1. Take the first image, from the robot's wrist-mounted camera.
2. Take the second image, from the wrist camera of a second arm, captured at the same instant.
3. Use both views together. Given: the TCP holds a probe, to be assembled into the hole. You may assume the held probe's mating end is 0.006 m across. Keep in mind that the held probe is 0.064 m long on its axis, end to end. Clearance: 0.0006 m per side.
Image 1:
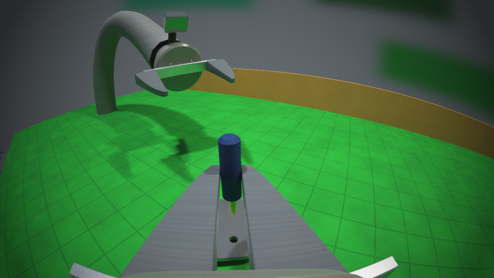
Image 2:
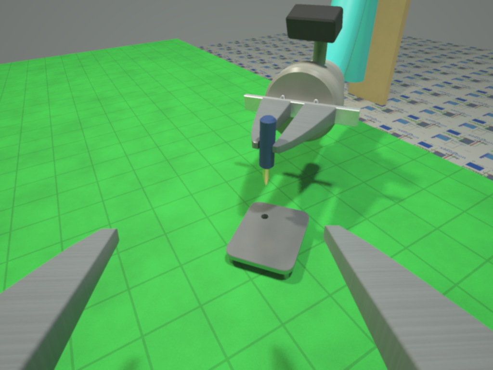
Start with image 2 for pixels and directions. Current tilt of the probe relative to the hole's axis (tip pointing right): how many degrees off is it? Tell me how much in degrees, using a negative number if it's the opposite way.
-2
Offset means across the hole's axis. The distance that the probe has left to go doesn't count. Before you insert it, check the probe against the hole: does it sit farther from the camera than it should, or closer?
Farther
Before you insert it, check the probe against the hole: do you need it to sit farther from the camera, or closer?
Closer
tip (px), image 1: (233, 216)
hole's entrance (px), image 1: (233, 239)
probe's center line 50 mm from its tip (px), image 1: (230, 158)
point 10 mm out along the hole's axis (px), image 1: (233, 232)
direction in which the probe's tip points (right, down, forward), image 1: [0.00, 0.91, 0.41]
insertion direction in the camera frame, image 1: [-0.03, 0.92, 0.40]
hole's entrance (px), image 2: (264, 216)
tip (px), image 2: (265, 185)
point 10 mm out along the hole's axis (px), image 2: (264, 208)
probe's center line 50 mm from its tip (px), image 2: (267, 134)
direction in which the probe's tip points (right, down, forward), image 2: [0.01, 0.81, 0.59]
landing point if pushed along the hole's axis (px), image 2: (266, 213)
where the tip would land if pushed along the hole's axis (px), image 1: (234, 242)
